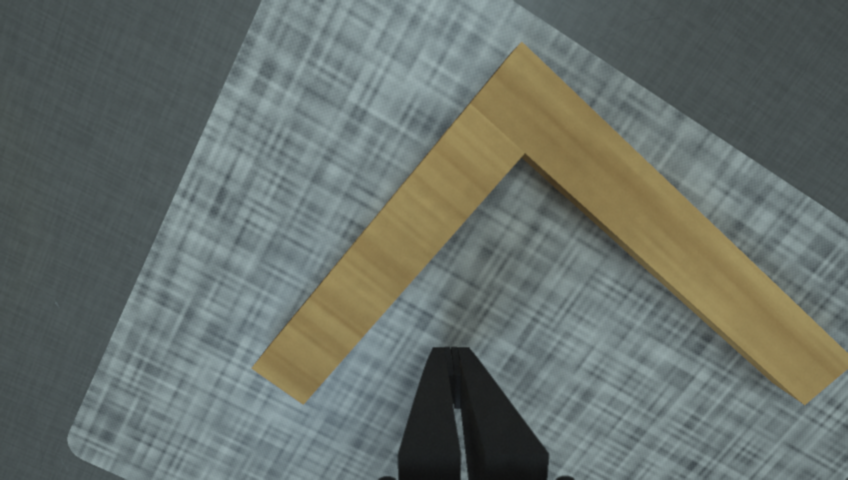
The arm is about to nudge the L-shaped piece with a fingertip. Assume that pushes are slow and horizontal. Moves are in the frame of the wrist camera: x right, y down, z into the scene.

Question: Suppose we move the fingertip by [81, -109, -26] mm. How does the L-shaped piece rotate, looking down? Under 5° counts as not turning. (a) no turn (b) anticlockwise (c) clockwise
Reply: a
